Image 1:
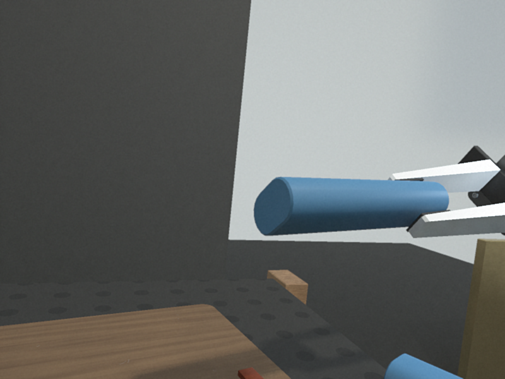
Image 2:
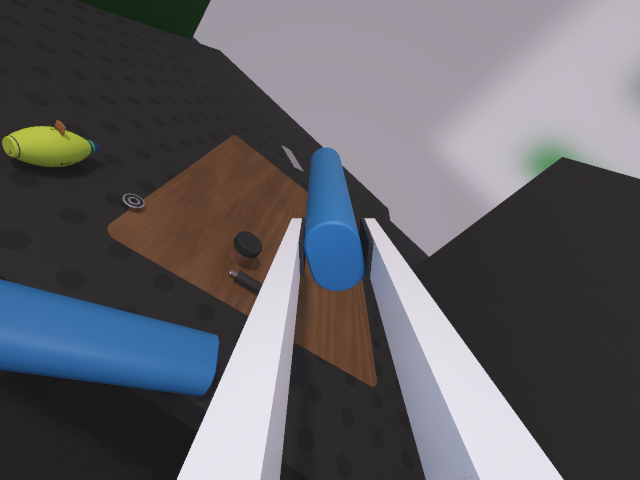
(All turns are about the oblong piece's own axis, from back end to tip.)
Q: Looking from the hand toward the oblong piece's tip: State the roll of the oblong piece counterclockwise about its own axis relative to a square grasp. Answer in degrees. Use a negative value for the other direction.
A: 13.1

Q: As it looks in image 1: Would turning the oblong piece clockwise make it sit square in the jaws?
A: No
